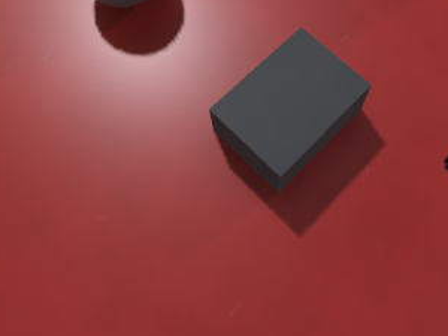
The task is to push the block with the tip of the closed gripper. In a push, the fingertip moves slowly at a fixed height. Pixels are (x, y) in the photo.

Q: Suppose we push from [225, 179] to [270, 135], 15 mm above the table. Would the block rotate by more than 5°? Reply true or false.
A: false
